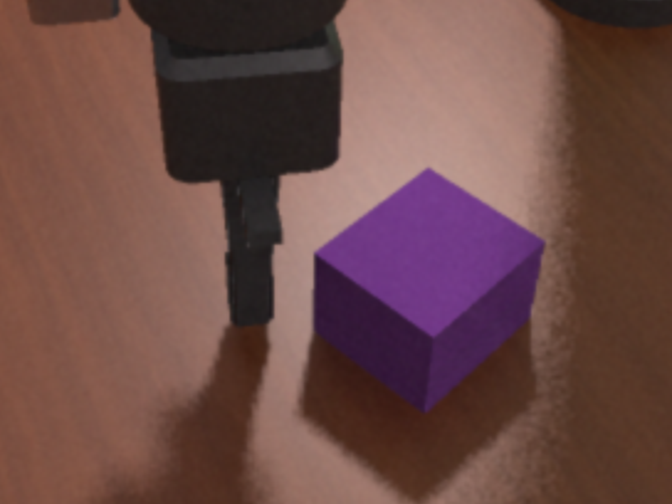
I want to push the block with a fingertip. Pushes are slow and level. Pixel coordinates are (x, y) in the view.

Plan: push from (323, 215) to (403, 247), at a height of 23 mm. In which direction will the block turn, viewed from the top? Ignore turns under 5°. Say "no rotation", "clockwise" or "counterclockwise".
clockwise

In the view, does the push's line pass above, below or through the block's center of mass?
Above it

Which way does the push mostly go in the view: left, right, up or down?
right
